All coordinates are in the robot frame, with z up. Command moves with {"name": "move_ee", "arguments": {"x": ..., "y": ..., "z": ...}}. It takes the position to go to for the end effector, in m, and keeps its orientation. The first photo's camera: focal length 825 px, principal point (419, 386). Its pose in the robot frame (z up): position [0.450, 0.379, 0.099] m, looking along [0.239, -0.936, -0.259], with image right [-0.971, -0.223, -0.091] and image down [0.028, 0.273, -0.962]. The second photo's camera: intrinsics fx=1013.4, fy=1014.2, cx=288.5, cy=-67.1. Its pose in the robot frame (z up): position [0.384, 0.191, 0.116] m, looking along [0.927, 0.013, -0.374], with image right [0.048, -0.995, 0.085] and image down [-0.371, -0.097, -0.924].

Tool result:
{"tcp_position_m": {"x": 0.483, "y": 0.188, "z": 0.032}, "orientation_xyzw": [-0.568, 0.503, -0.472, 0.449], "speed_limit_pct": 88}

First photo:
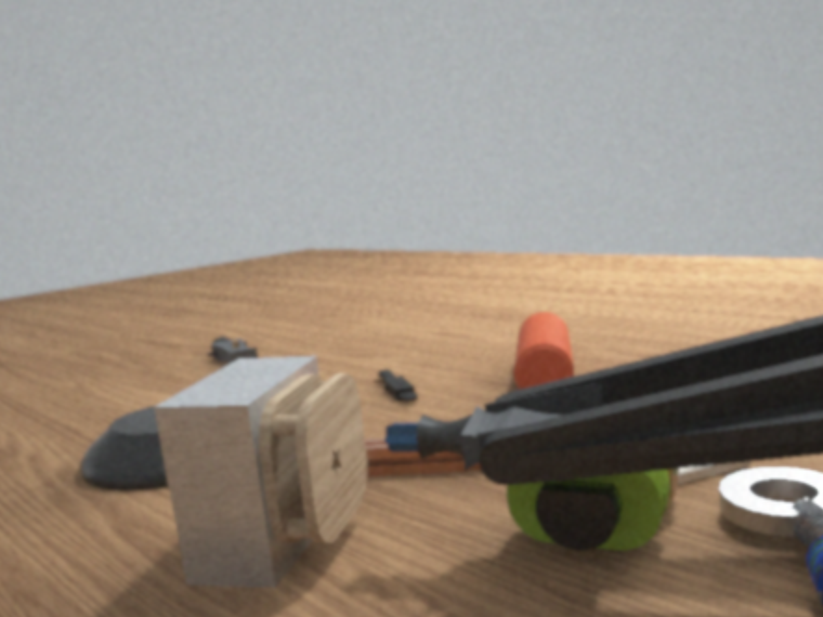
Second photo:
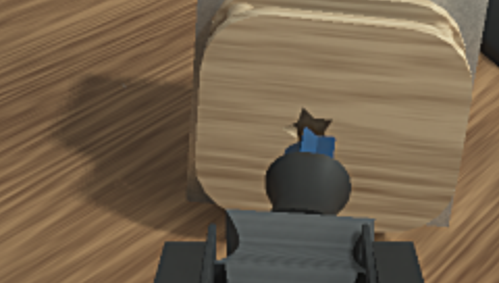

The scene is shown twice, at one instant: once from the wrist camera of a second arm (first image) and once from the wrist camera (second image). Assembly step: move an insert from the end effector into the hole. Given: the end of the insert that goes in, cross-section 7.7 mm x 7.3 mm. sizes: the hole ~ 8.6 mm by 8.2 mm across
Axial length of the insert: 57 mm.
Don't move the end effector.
{"name": "move_ee", "arguments": {"x": 0.483, "y": 0.188, "z": 0.032}}
